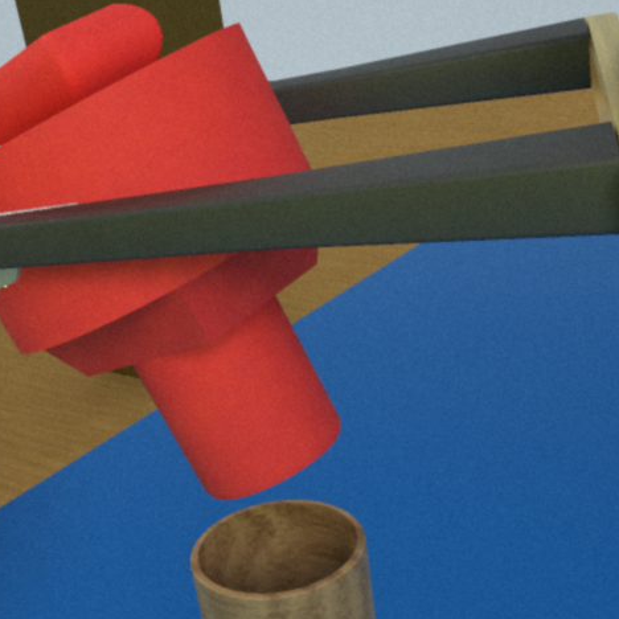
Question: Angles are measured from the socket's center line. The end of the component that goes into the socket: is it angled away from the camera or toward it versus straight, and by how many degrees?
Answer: Toward the camera, 11°
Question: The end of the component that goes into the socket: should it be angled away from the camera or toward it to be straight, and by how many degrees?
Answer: Away from the camera, 11°
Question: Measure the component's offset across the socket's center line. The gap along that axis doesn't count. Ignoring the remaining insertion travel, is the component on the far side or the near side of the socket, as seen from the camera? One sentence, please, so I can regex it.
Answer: It is on the far side.
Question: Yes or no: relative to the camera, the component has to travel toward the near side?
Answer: Yes
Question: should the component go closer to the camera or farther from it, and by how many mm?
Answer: closer to the camera, 3 mm
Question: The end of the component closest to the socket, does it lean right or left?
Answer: It leans right.
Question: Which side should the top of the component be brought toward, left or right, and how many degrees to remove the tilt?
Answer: Right, 19°
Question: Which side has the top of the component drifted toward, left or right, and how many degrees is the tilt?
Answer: Left, 19°
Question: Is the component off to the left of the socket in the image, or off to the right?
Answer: It's off to the right.
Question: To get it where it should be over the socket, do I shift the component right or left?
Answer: left
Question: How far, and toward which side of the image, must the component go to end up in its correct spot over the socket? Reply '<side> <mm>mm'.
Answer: left 2mm
